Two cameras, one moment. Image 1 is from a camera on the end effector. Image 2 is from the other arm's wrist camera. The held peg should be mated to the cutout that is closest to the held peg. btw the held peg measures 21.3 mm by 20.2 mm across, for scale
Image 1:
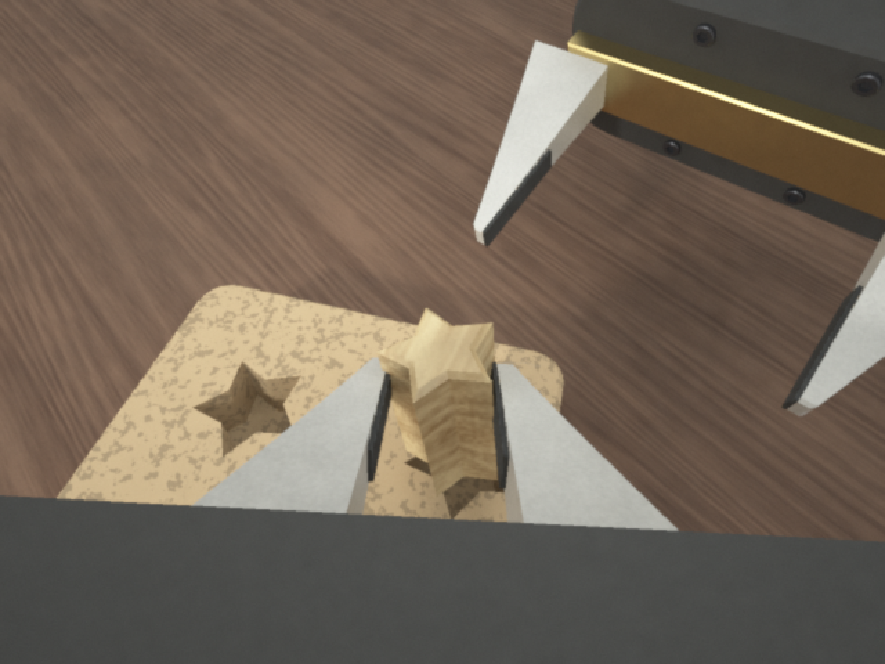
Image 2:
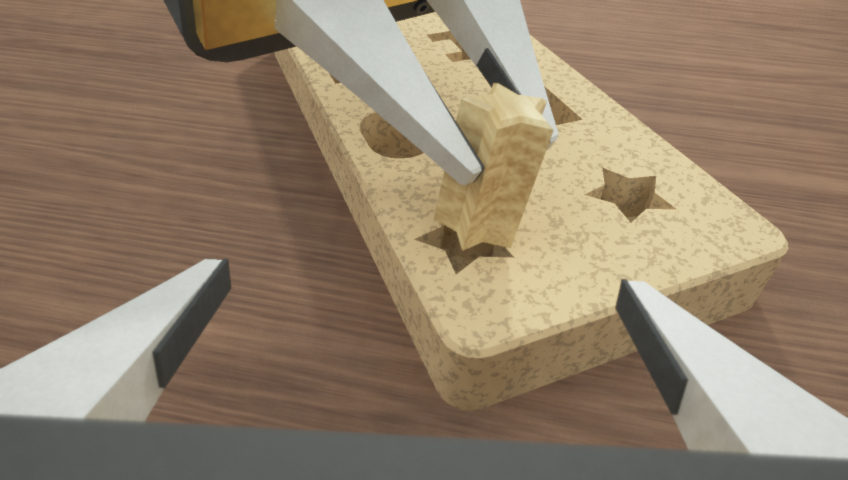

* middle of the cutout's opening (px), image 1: (466, 460)
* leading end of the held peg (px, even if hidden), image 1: (456, 453)
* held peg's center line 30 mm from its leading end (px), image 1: (443, 371)
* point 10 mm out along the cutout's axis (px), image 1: (469, 439)
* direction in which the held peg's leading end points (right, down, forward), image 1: [0.10, 0.66, 0.74]
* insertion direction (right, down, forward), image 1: [-0.03, 0.61, 0.79]
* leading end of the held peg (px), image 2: (474, 228)
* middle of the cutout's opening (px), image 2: (466, 237)
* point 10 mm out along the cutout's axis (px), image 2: (469, 208)
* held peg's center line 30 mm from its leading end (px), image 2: (504, 129)
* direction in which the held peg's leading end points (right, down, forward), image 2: [-0.16, 0.74, 0.66]
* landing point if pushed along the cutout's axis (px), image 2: (473, 235)
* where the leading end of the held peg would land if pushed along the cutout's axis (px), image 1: (456, 458)
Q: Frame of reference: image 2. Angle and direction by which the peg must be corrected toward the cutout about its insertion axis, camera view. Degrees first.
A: 8° counterclockwise
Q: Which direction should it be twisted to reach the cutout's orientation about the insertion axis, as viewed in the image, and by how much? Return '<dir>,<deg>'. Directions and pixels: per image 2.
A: counterclockwise,8
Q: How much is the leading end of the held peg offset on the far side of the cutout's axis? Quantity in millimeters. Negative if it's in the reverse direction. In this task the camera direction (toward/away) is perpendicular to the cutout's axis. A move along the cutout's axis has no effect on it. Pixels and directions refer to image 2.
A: 1.2
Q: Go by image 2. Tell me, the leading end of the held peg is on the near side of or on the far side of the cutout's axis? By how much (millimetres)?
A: far side, 1.2 mm
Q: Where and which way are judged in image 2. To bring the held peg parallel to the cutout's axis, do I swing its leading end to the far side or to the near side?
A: far side
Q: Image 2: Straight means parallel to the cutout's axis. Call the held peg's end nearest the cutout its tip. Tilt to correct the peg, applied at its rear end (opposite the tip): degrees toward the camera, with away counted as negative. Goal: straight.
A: 2°
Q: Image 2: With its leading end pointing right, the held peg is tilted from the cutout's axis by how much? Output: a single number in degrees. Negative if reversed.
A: -8
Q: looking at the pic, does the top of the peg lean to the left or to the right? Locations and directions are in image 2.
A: right
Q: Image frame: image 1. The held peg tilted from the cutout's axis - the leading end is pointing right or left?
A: right
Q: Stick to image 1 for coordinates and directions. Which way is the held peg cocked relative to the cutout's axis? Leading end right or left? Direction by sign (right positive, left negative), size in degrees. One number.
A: 8
